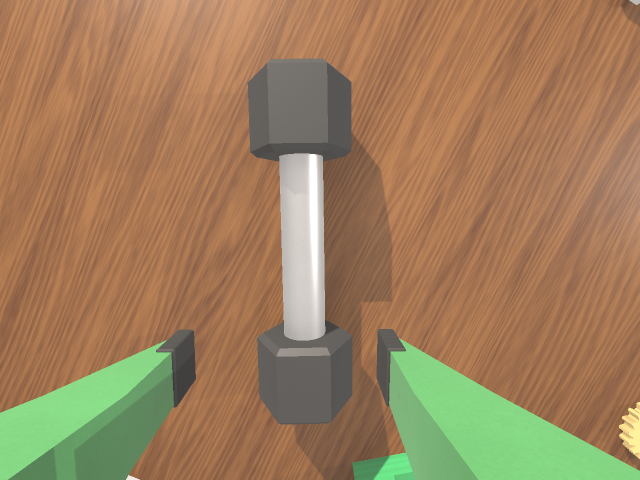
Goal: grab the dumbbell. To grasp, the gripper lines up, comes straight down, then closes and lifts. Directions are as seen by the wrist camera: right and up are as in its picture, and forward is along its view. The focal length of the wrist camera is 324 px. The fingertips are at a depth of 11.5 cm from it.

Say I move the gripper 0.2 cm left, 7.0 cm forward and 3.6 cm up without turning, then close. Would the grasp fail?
No

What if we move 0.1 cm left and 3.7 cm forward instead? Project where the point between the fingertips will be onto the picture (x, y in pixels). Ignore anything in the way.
(292, 326)

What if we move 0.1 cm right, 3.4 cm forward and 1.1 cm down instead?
(296, 351)

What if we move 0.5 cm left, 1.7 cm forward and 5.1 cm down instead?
(277, 465)

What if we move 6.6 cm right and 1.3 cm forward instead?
(456, 342)
